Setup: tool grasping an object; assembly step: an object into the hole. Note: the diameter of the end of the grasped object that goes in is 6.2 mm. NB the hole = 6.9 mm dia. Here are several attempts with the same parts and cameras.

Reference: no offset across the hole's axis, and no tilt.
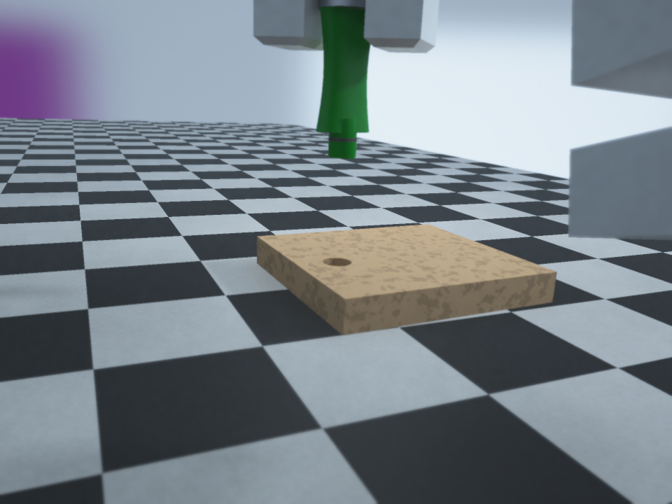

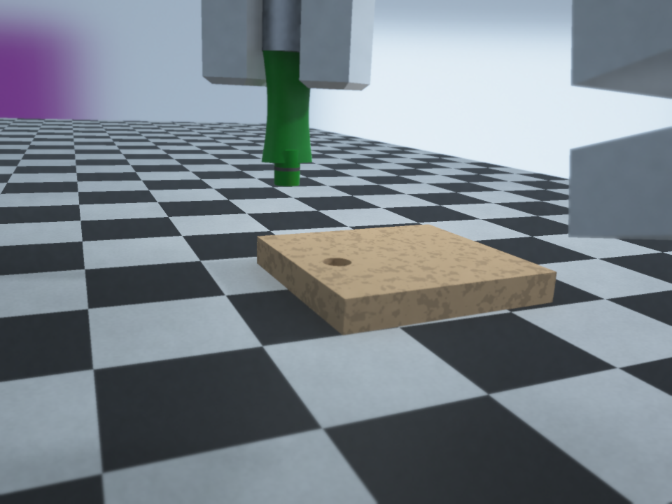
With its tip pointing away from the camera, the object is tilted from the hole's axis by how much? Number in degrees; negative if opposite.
0
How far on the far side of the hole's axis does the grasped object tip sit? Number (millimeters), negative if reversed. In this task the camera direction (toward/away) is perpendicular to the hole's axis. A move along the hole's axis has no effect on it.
10.8
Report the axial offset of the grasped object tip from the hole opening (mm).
15.9 mm

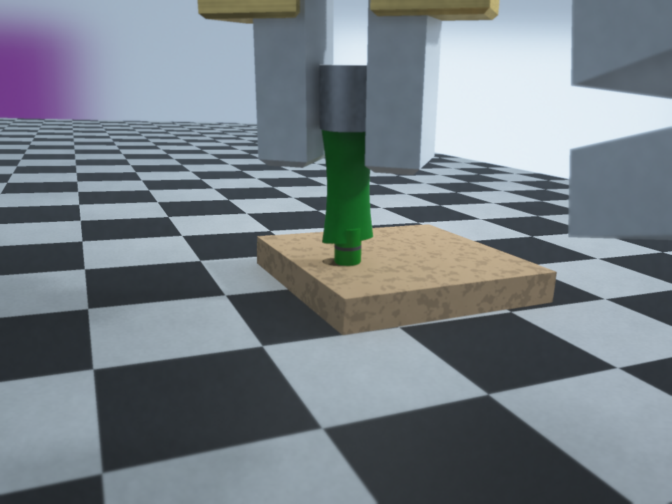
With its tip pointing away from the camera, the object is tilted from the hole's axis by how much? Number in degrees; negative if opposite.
3
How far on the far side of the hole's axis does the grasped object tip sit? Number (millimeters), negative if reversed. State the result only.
-0.7
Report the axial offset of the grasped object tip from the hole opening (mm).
0.4 mm

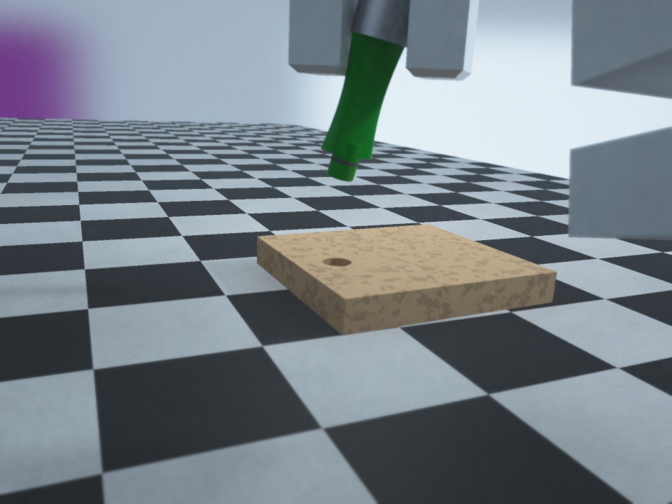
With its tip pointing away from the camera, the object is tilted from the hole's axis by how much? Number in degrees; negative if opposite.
4
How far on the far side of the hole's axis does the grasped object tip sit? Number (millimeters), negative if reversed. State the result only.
1.4
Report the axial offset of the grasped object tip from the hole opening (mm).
19.5 mm

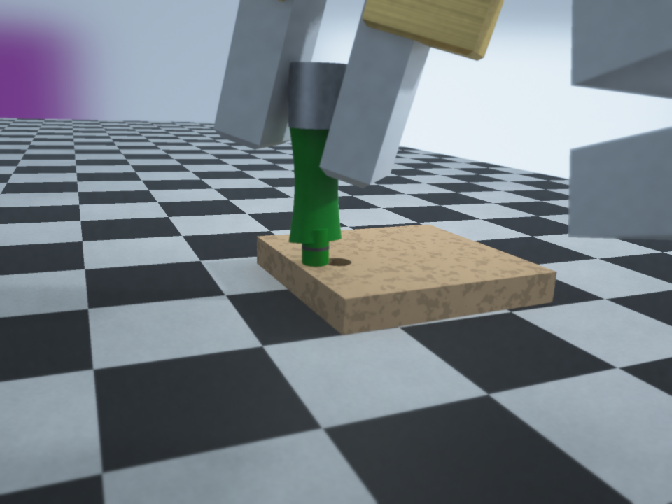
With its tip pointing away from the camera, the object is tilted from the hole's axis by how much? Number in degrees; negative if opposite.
0
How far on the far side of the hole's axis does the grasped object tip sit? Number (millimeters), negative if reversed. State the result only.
-2.5
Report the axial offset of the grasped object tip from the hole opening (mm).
0.2 mm

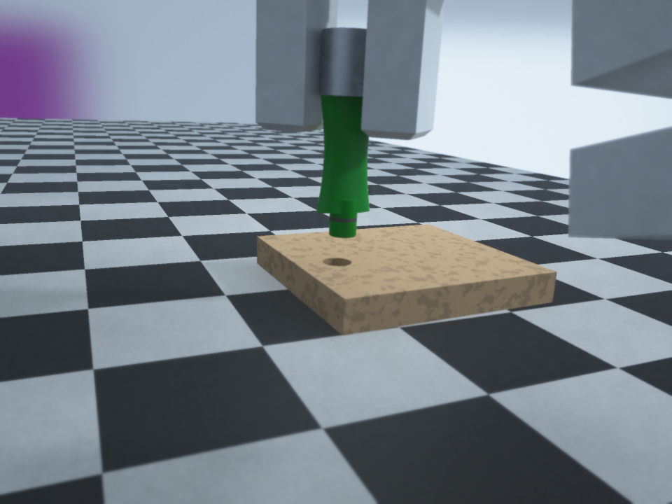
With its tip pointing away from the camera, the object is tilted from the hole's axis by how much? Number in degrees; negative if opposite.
-1
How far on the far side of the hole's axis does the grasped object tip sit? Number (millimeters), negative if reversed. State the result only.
-2.0
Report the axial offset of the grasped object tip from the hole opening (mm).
6.9 mm

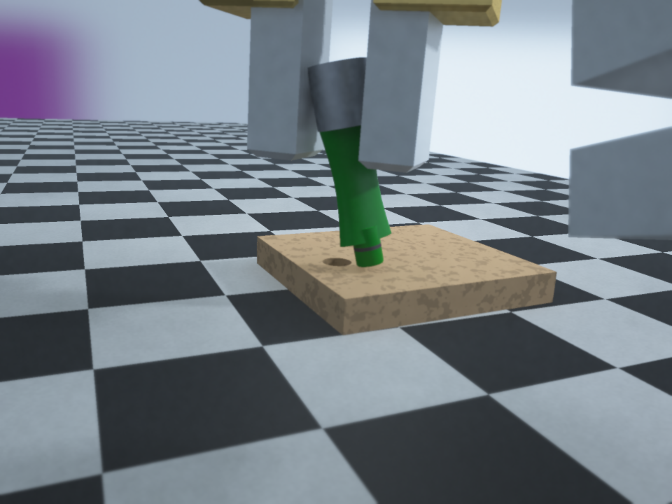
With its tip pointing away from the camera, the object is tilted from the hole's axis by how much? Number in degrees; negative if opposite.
-1
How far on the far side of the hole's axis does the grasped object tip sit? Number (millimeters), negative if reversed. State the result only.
-4.6
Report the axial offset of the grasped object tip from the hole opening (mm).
1.5 mm

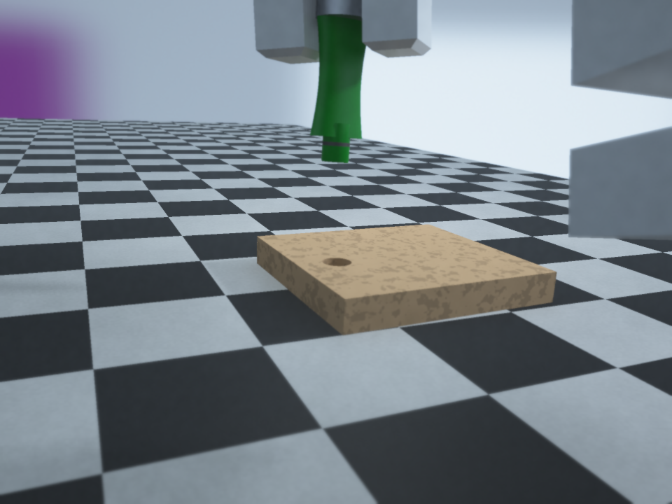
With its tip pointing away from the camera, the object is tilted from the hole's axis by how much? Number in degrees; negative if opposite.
-5
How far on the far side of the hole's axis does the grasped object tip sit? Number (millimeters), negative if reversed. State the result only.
2.4
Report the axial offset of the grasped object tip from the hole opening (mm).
22.8 mm
